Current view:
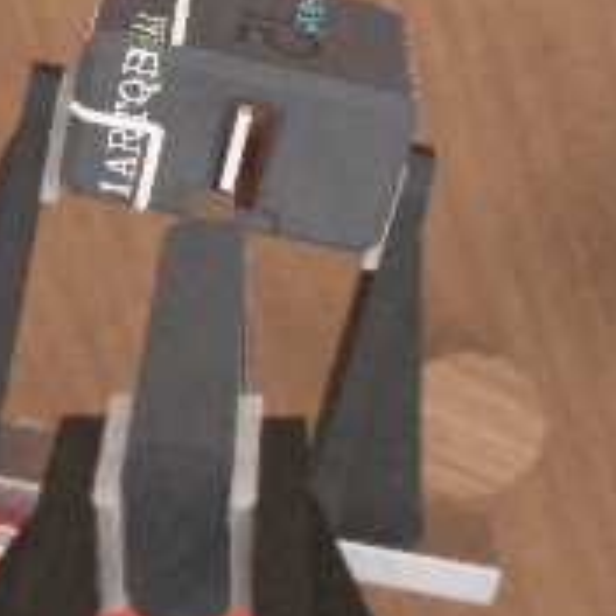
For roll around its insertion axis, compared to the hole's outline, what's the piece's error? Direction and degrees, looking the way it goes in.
Counterclockwise 13.3°
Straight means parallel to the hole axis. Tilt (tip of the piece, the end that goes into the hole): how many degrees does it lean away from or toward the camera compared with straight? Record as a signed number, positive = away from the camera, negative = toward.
2.8°
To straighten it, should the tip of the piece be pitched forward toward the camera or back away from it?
The tip should be pitched forward toward the camera.
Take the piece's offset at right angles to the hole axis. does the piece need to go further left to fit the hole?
no
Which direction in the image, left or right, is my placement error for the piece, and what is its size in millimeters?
Left, 2 mm
